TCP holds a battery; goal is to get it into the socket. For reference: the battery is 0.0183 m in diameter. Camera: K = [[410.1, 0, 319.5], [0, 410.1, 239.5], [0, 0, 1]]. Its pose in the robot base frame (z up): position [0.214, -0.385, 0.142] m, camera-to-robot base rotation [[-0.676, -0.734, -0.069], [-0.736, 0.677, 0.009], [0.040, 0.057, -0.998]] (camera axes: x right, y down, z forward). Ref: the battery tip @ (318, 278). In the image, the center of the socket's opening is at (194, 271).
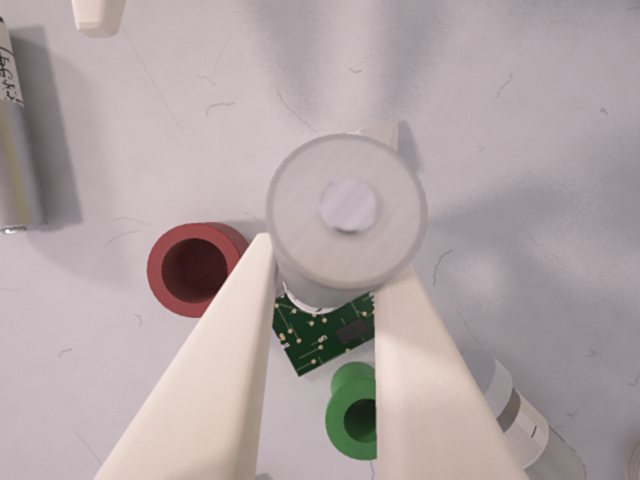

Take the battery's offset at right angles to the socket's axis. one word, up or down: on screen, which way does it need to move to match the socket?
up
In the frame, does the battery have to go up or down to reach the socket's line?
It has to go up in the frame.
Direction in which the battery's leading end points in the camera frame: [-0.05, 0.21, 0.98]
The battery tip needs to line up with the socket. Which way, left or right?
Left
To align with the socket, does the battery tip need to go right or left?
Left
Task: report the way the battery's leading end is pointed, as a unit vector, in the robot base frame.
[-0.19, 0.19, -0.96]
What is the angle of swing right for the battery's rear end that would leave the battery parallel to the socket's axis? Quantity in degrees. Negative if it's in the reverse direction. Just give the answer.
-1
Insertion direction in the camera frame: [-0.04, -0.06, 1.00]
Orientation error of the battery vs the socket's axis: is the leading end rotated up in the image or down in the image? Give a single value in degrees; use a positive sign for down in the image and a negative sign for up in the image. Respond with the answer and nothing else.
16
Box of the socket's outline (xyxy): [161, 238, 228, 303]
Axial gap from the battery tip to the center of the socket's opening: 11 mm
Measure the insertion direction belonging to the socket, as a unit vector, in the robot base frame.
[0.00, 0.00, -1.00]
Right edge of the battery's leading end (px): (352, 278)
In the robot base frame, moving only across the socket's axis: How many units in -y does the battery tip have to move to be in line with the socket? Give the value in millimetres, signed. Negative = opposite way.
-25
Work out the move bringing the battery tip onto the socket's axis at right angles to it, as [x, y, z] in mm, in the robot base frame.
[24.4, 25.4, 0.0]
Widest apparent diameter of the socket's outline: 67 px
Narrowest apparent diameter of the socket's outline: 65 px
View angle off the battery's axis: 7°
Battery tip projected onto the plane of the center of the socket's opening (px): (316, 273)
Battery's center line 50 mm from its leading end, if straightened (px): (330, 331)
